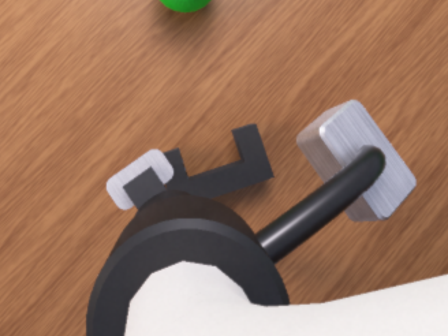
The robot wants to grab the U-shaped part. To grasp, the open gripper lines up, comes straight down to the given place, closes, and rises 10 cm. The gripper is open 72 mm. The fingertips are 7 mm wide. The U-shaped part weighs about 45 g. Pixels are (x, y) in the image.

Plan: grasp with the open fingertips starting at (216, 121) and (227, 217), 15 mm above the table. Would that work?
Yes.
